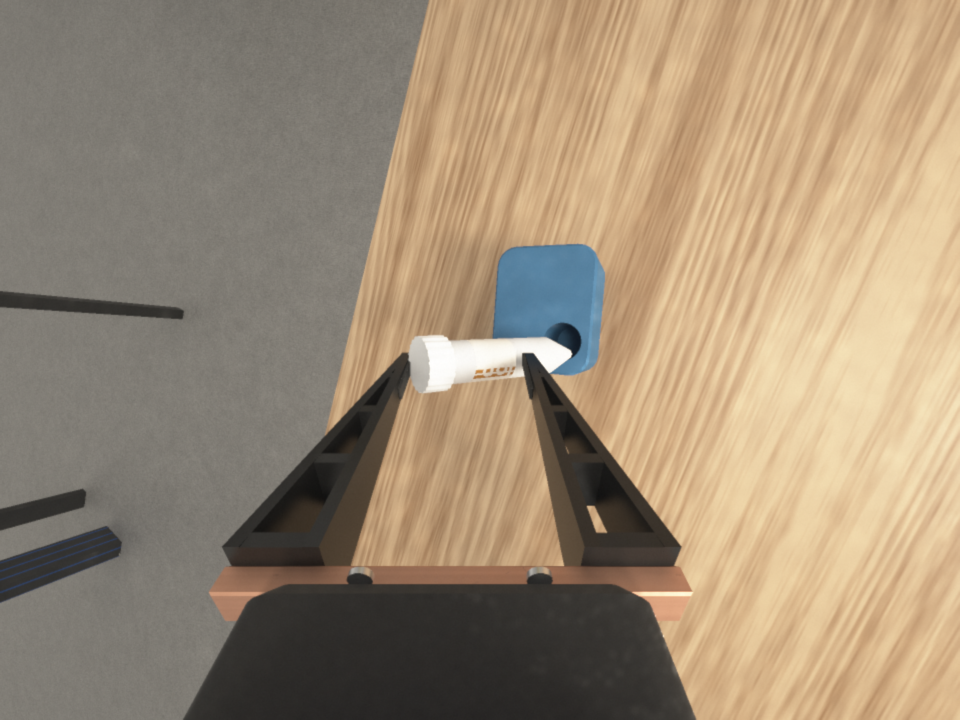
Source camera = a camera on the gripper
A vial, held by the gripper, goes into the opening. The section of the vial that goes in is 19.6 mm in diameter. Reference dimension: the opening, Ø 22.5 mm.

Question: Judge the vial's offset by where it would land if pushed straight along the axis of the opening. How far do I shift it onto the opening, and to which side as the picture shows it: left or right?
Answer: 5.8 mm to the left
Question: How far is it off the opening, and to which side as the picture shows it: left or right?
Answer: 5.8 mm to the right
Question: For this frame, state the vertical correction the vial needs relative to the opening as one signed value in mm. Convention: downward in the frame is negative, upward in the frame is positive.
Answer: +7.0 mm
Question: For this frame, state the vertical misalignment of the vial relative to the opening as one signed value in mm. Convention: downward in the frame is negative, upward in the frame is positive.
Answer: -7.0 mm
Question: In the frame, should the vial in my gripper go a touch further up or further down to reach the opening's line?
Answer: up
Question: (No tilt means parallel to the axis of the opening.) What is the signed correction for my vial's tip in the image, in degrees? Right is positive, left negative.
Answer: -34°
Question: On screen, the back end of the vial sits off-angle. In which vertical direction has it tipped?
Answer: Down
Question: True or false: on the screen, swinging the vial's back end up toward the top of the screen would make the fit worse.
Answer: False
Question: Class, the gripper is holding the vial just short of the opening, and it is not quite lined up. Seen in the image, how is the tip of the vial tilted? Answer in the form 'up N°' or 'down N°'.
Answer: up 3°
